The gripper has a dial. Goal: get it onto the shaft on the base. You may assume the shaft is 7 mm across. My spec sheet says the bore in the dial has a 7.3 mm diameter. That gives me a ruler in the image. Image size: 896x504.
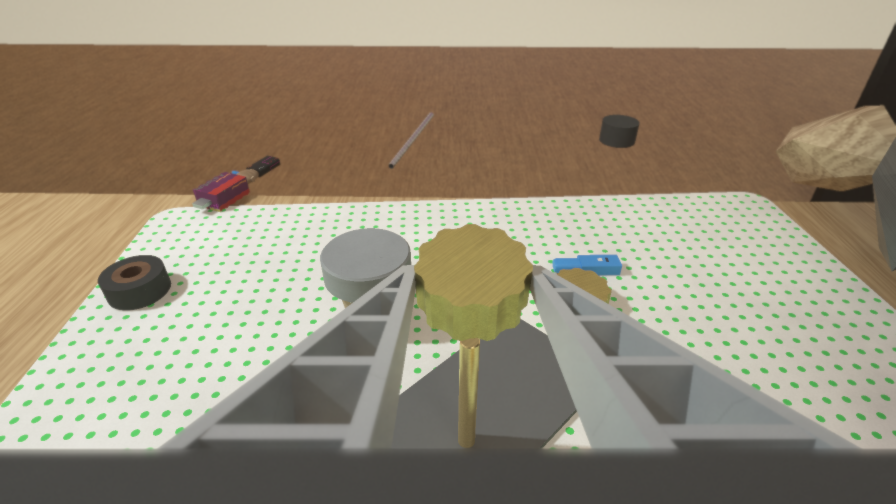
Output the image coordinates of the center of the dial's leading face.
x=471, y=296
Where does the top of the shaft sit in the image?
x=470, y=340
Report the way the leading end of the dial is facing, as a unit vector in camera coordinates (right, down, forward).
[0.01, 0.72, 0.69]
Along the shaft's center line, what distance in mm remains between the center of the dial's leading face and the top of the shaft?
29.0 mm
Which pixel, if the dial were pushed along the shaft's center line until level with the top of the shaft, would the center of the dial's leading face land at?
x=469, y=365
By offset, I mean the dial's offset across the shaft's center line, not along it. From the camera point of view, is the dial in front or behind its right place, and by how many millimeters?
In front, 11.0 mm
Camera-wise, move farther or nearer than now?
Farther
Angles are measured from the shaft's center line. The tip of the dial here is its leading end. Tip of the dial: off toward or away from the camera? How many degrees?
Away, 8°
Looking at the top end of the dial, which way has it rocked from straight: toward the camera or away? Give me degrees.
Toward the camera, 8°
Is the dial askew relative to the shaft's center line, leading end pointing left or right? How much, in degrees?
0°
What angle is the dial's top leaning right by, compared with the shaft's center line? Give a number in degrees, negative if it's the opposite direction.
0
